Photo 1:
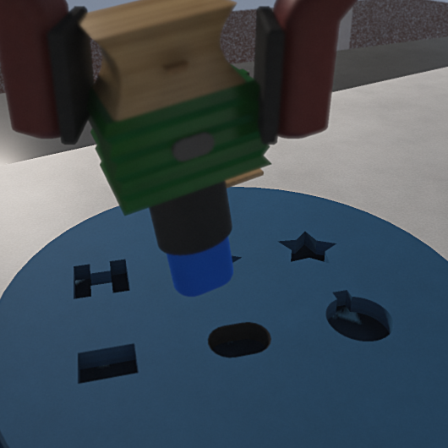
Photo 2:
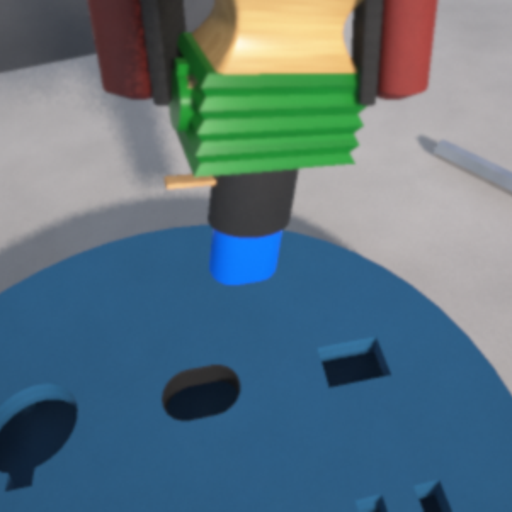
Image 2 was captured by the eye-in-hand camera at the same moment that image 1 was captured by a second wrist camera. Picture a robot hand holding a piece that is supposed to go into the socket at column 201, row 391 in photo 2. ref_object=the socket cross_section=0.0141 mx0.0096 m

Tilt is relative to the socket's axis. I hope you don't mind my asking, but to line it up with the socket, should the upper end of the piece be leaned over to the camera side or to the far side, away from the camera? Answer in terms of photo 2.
Camera side

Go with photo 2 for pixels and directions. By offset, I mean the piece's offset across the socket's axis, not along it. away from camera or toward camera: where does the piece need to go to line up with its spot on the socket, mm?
toward camera, 7.0 mm

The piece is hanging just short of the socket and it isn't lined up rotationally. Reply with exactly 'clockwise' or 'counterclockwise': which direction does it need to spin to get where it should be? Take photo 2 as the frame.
clockwise

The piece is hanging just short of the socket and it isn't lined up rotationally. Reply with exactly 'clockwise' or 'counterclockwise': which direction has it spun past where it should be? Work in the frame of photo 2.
counterclockwise

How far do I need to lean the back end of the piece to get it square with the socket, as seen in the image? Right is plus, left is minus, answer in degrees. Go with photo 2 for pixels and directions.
-8.7°

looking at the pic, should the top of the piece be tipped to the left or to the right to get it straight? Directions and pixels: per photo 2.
left

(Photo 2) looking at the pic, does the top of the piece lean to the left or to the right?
right

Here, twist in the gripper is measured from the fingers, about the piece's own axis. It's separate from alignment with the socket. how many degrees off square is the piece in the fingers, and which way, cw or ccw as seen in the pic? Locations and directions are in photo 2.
22.2° ccw

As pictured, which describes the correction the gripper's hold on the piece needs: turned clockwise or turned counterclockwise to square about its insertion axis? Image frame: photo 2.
It needs to be turned clockwise.

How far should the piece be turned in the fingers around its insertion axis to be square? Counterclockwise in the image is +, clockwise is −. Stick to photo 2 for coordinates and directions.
-22.2°

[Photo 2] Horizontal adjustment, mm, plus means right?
-9.4 mm
